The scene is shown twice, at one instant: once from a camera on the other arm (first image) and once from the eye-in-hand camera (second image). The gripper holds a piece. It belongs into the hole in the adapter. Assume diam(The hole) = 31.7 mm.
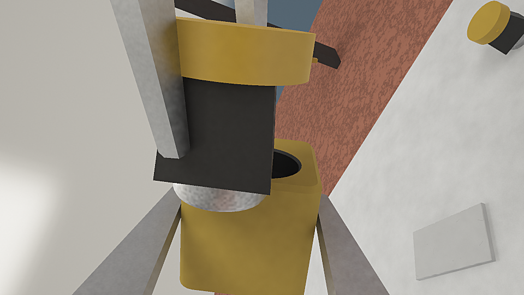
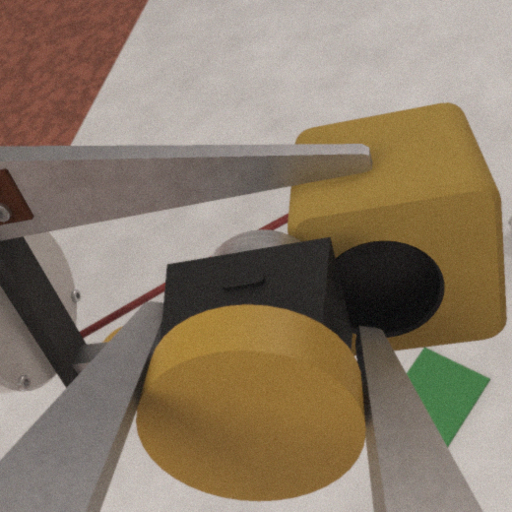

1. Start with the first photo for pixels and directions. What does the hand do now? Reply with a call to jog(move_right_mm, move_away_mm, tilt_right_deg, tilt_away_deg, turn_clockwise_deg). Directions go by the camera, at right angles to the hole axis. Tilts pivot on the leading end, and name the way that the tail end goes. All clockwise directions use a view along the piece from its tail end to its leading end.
jog(13.7, 28.8, -1, -1, 0)
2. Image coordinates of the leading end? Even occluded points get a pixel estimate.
(221, 189)
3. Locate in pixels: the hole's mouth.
(260, 160)
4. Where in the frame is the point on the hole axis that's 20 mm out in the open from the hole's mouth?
(265, 113)
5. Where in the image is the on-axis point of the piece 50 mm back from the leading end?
(233, 32)
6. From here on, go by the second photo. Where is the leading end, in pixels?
(265, 275)
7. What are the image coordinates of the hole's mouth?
(381, 291)
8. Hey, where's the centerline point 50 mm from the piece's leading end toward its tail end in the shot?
(251, 424)
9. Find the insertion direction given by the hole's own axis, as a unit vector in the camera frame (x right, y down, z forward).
[0.06, -0.57, 0.82]
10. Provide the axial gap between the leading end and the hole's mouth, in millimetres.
0.5 mm
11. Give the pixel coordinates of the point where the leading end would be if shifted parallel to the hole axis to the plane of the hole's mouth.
(265, 274)
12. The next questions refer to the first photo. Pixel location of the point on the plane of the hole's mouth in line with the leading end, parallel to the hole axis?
(221, 190)
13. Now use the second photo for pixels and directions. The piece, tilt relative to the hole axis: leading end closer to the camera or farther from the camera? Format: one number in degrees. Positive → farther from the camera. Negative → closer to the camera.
-0.7
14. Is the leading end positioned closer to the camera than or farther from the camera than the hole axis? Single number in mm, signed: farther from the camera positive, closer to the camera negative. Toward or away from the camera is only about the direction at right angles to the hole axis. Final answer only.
-5.7
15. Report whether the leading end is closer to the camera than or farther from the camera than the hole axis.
Closer
